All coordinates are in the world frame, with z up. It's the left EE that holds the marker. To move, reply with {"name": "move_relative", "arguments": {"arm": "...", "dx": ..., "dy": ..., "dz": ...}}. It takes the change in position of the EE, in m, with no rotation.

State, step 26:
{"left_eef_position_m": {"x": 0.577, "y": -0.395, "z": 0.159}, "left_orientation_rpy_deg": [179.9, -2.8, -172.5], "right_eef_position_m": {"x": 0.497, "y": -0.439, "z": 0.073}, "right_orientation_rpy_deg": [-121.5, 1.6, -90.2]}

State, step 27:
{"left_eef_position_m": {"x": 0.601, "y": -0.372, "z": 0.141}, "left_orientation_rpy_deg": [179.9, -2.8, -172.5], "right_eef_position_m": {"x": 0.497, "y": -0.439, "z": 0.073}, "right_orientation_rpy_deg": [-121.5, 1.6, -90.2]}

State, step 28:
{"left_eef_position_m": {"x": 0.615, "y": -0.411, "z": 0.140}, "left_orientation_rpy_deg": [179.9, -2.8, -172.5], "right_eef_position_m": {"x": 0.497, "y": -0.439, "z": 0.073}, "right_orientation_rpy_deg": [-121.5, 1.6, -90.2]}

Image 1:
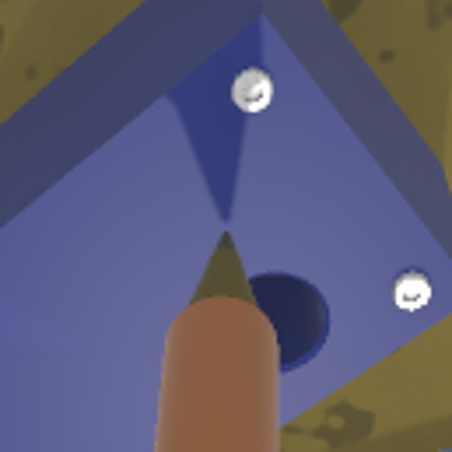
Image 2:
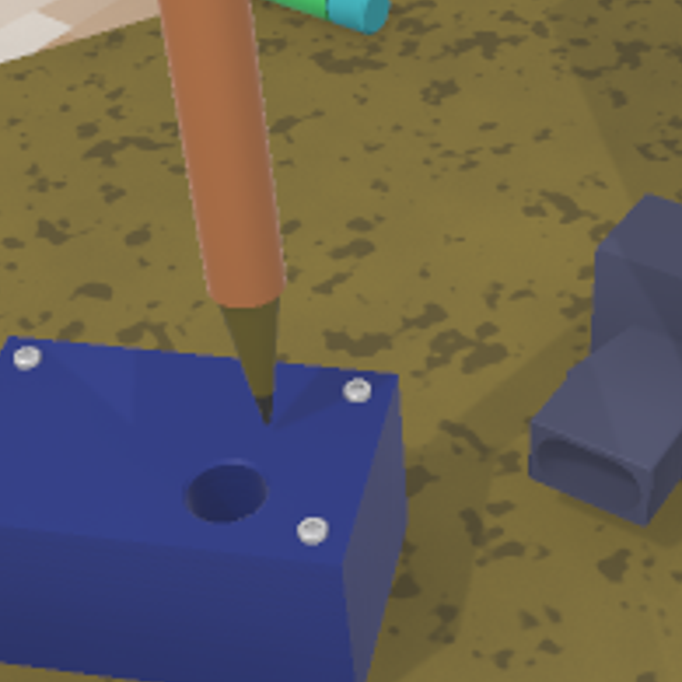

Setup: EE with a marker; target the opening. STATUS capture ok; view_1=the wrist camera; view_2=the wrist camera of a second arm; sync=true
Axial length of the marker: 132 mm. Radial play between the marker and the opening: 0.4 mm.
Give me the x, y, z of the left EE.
{"x": 0.615, "y": -0.411, "z": 0.140}
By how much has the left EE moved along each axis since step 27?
{"x": 0.014, "y": -0.039, "z": -0.001}
